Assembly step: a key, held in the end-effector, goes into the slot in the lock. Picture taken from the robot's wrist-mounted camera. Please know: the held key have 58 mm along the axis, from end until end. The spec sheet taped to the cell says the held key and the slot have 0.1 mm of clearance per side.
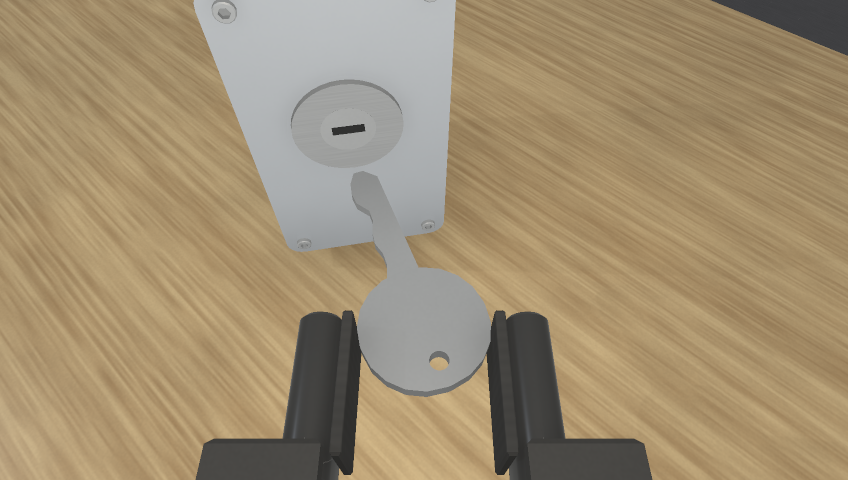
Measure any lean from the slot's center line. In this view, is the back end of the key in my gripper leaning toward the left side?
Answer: No
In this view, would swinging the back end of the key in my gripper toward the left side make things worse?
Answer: No
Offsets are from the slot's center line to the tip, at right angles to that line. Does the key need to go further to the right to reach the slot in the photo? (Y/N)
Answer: N
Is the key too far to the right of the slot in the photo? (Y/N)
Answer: Y
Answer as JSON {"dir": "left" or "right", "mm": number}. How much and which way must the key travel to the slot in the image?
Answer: {"dir": "left", "mm": 0.8}
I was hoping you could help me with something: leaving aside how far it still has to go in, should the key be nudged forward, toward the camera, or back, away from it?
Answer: forward
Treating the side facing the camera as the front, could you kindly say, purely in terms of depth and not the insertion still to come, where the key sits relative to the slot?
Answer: Behind it
